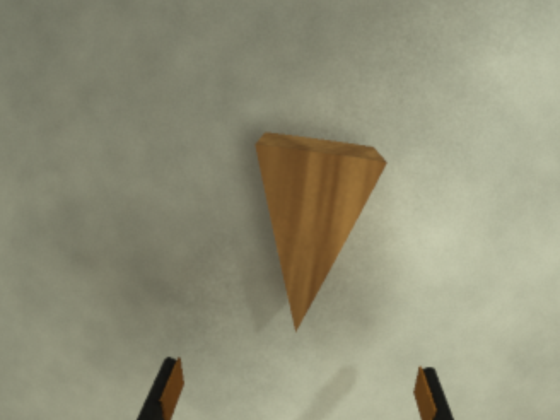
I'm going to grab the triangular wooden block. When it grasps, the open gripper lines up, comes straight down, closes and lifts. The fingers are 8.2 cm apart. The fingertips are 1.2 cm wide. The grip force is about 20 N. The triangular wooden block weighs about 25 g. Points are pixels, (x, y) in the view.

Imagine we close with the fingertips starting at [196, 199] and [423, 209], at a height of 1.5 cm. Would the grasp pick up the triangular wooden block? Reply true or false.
true
